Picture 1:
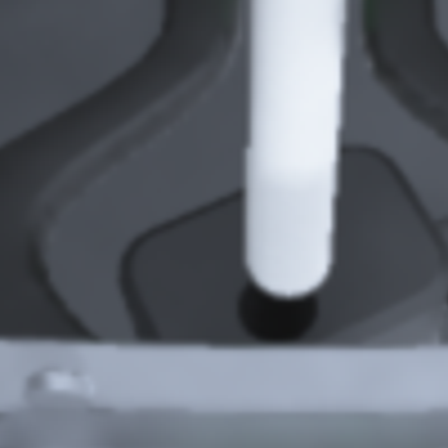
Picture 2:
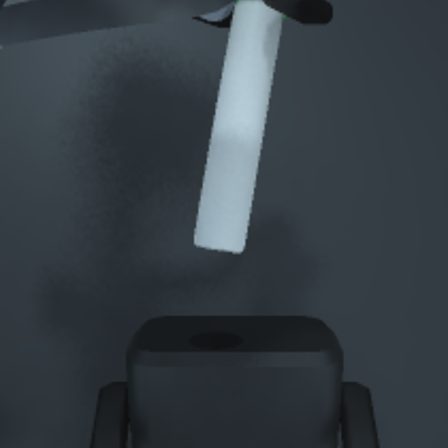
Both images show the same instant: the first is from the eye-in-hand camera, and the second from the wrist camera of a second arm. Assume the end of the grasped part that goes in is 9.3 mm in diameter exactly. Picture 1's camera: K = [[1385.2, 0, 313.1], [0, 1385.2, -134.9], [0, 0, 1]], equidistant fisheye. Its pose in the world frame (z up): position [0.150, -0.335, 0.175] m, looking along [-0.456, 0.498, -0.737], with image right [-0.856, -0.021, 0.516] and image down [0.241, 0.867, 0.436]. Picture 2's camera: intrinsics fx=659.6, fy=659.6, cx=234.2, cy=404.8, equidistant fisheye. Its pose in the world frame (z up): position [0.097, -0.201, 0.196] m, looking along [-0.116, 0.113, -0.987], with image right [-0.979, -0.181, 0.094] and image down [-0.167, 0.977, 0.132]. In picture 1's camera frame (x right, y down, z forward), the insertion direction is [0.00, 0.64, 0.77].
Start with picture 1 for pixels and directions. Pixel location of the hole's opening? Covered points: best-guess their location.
[277, 307]
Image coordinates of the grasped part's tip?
[288, 267]
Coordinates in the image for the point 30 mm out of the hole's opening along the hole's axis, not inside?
[270, 210]
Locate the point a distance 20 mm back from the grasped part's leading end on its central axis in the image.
[292, 150]
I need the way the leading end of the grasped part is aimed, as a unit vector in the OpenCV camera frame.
[-0.03, 0.83, 0.56]
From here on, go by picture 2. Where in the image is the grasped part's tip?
[218, 249]
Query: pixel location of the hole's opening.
[215, 340]
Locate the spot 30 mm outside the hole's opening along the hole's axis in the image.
[214, 184]
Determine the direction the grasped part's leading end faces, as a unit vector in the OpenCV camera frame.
[-0.16, 0.97, 0.19]
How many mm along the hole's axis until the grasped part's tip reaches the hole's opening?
18.4 mm
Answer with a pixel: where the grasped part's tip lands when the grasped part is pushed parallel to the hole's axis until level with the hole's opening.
[218, 344]
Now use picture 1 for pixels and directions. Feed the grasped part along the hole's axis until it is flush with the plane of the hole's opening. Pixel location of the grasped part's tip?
[291, 321]
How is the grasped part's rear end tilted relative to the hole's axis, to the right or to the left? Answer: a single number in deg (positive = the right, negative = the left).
3.3
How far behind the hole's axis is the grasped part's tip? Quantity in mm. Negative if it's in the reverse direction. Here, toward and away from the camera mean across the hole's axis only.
-2.1
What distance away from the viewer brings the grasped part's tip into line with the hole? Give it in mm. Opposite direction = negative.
2.1
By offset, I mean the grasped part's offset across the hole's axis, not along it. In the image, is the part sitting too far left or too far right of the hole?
Right
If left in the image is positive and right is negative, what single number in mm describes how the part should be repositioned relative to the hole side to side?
+1.7 mm
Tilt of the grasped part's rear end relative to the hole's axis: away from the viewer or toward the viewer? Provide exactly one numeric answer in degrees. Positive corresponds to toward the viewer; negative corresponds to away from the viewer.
-16.0
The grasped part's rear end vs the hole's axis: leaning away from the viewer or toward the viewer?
away
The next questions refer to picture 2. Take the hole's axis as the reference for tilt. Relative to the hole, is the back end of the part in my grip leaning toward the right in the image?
Yes
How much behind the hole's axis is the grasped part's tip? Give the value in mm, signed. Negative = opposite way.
-2.6
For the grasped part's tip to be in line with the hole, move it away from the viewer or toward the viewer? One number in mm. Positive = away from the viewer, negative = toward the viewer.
2.6
